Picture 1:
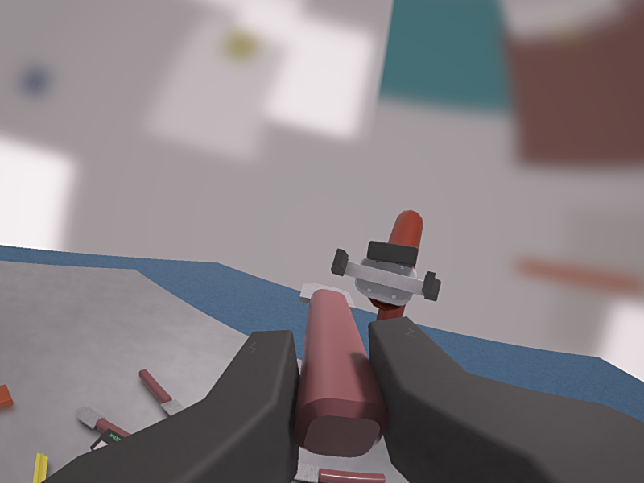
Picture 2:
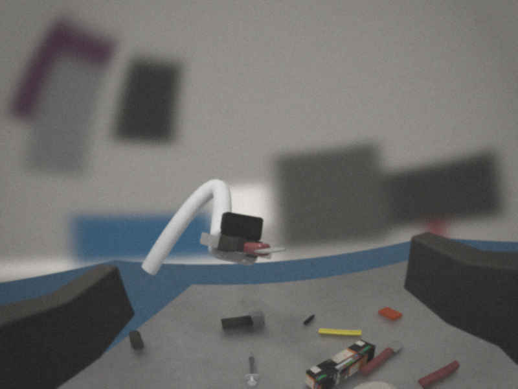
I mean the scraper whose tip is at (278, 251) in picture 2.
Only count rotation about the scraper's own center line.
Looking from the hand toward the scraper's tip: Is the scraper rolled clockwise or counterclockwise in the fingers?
clockwise
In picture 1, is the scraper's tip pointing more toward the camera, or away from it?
away
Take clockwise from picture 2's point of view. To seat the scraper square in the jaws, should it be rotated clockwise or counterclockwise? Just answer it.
clockwise
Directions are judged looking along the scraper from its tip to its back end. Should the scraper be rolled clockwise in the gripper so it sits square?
yes
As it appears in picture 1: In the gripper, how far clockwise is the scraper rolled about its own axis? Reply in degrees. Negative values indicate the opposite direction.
18.4
